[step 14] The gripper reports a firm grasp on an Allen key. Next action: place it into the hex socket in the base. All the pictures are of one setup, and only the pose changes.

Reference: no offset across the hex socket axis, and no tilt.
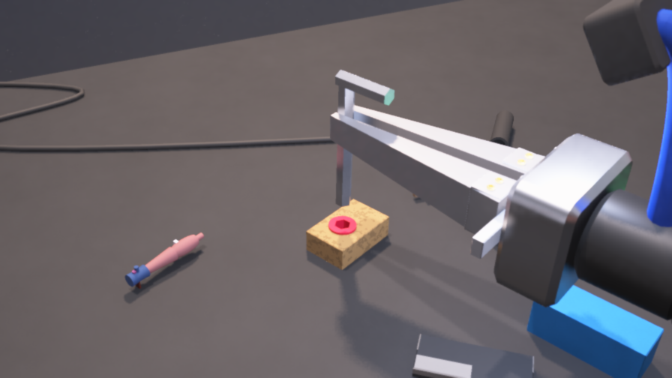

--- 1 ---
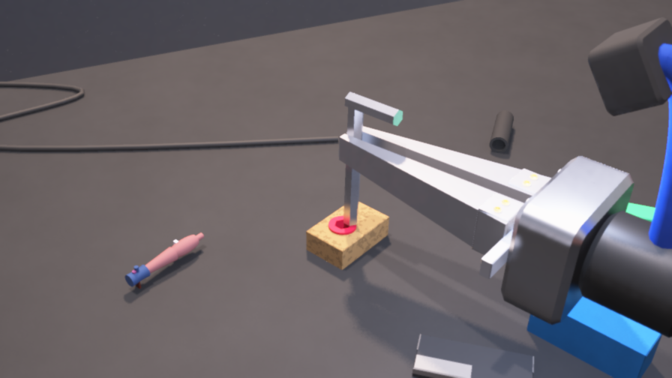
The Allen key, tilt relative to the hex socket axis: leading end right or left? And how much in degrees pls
0 degrees

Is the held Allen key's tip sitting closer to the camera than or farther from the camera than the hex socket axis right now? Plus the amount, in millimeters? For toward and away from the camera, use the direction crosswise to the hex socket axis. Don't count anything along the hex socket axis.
Farther, 1.6 mm

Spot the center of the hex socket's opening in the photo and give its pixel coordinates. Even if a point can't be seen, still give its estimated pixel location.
[342, 224]

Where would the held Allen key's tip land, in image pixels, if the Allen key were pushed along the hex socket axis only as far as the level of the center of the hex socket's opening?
[350, 223]

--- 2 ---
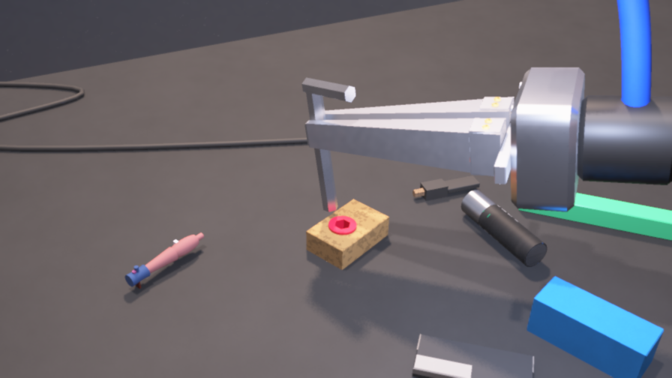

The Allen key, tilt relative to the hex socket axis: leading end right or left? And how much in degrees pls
Right, 8 degrees

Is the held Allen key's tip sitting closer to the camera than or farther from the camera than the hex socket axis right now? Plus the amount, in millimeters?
Farther, 13.3 mm

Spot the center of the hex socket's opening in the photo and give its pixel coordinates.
[342, 224]

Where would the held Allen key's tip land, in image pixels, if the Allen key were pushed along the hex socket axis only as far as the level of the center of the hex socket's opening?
[330, 211]

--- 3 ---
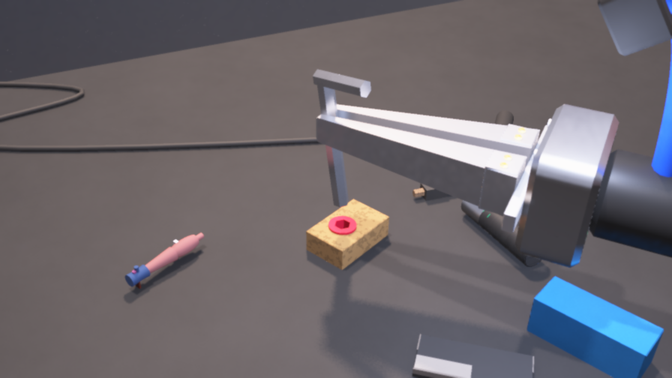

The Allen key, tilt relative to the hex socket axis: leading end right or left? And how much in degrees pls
Right, 8 degrees

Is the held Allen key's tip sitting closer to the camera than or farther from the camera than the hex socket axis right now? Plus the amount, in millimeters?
Closer, 1.2 mm

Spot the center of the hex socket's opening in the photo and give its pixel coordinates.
[342, 224]

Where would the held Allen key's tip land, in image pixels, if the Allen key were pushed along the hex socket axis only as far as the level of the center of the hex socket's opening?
[340, 225]

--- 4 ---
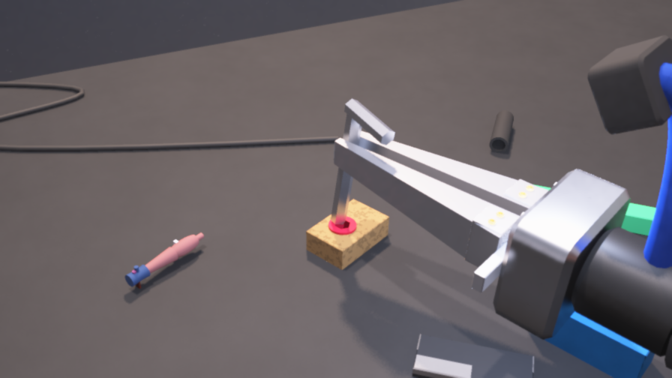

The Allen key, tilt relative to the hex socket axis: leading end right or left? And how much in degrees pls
Left, 6 degrees

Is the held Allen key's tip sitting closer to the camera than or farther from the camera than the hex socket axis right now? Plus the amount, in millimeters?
Farther, 2.9 mm

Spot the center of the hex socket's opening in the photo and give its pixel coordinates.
[342, 224]

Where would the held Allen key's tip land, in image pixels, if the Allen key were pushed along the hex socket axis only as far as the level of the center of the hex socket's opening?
[338, 221]

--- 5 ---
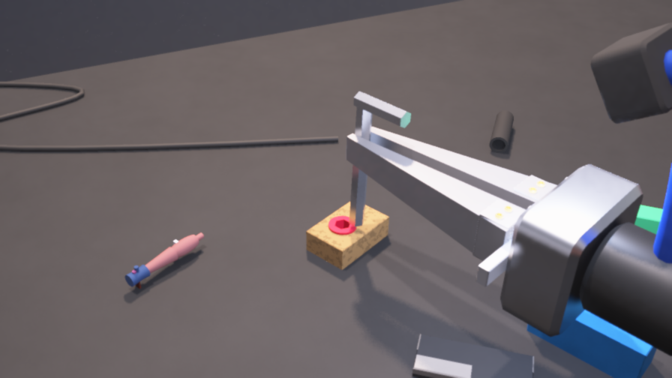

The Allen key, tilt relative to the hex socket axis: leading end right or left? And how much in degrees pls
Left, 1 degree

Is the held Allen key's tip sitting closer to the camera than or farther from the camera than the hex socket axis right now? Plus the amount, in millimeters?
Closer, 2.5 mm

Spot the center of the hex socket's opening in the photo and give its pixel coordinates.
[342, 224]

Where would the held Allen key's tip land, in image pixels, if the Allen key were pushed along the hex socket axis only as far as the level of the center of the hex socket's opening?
[356, 227]

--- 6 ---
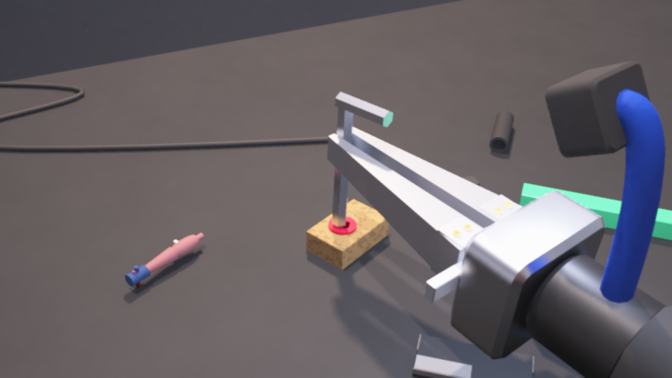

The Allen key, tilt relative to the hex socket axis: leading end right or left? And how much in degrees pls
Left, 2 degrees

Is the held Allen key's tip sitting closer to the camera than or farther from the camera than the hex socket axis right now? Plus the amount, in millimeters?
Closer, 1.2 mm

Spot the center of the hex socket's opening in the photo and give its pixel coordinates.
[342, 224]

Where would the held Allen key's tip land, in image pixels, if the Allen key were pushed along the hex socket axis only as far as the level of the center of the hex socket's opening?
[339, 225]

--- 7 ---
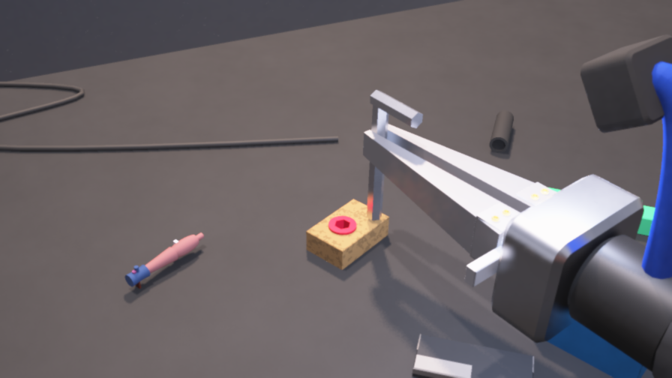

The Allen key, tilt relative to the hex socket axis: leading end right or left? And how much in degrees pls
0 degrees

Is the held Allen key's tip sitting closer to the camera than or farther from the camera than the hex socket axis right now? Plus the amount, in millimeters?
Farther, 9.1 mm

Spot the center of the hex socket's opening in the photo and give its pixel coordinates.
[342, 224]

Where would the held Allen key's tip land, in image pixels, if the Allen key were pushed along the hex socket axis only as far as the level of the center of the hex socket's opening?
[374, 217]
